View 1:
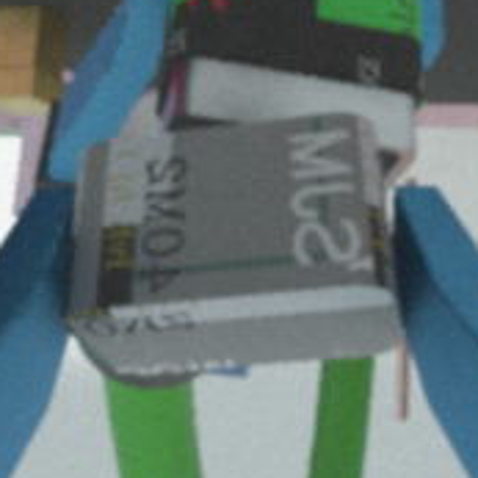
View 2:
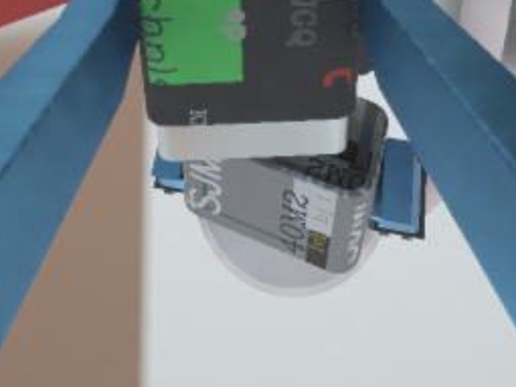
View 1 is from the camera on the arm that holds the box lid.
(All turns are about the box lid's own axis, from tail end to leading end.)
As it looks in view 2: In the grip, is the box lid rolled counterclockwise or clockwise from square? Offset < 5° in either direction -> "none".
Clockwise

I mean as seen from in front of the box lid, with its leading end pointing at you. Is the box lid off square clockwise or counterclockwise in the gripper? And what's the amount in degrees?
Clockwise, 12°

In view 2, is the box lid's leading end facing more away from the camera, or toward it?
Toward

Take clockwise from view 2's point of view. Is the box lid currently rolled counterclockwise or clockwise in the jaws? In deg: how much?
Clockwise, 12°

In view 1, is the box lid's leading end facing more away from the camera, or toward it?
Away

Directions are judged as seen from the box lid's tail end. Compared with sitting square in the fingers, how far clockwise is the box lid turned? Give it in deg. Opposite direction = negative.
-12
